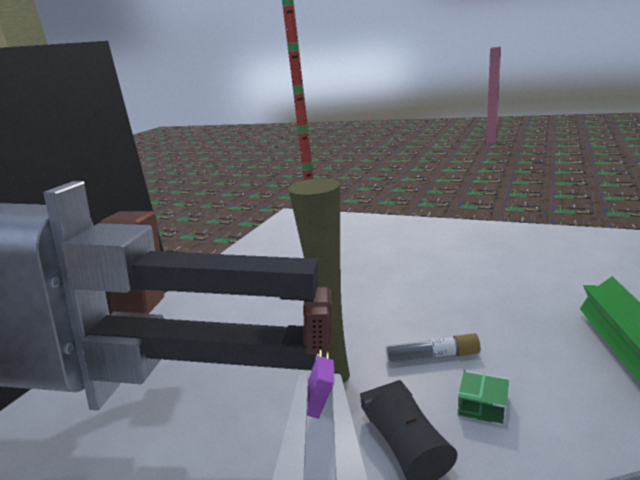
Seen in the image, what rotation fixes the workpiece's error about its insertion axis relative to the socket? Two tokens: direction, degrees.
anticlockwise 18.9
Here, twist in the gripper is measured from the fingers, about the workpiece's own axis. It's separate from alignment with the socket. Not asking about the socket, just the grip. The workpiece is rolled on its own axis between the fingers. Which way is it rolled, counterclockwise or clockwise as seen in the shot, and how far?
Clockwise, 18.9°
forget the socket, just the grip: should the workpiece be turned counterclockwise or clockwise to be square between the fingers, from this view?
counterclockwise
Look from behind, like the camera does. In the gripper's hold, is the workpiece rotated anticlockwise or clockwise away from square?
It's rotated clockwise by 18.9 degrees.
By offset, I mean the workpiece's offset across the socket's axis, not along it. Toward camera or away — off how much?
1.1 mm away from the camera.
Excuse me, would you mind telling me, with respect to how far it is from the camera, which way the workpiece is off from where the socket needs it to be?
Too far from the camera
